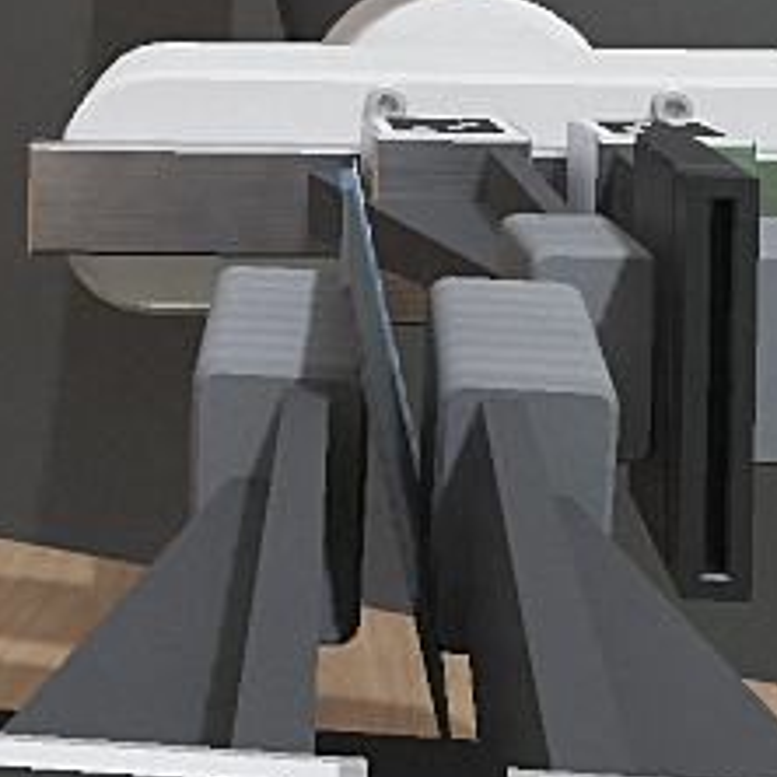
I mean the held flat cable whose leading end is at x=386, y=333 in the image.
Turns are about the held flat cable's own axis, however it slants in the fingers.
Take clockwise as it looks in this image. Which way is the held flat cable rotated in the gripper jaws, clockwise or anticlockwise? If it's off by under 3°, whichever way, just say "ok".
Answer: Anticlockwise

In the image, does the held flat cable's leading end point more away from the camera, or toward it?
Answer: Away
